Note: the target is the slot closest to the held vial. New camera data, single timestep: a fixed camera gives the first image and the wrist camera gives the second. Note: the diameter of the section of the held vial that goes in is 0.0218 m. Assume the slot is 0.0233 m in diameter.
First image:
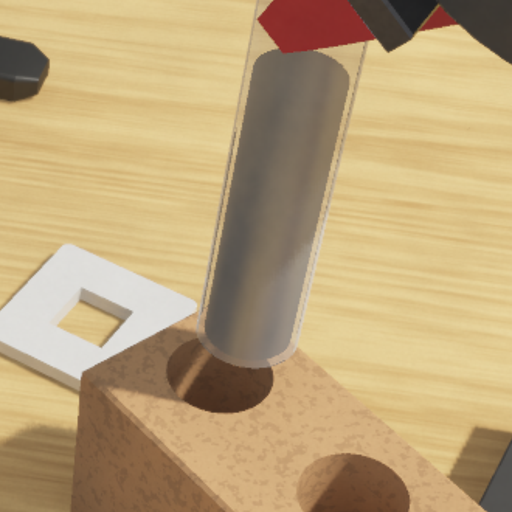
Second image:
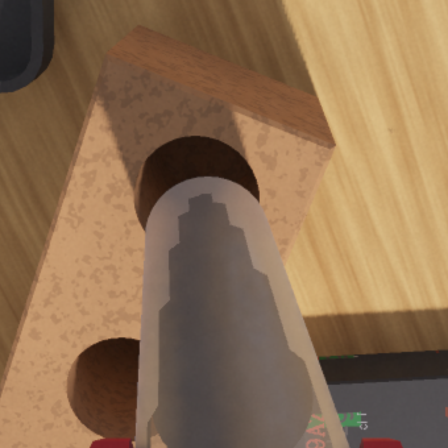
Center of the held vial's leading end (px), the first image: (246, 337)
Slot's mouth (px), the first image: (219, 374)
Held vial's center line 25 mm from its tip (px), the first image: (265, 244)
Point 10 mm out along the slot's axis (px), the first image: (224, 341)
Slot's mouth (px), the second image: (196, 199)
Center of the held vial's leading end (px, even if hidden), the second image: (207, 236)
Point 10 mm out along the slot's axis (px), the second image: (193, 213)
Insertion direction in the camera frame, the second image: [0.00, -0.41, 0.91]
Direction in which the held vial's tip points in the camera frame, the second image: [-0.09, -0.41, 0.91]
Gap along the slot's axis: 11.4 mm
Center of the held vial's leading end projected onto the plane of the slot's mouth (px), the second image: (210, 218)
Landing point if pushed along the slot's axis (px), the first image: (240, 374)
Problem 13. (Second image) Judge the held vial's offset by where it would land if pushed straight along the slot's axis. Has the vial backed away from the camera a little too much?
Yes
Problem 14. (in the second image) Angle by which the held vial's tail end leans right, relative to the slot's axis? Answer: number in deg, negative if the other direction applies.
5
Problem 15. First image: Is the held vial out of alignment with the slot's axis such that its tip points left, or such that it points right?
Left
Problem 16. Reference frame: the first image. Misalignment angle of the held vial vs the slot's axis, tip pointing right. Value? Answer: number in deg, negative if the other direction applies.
-2
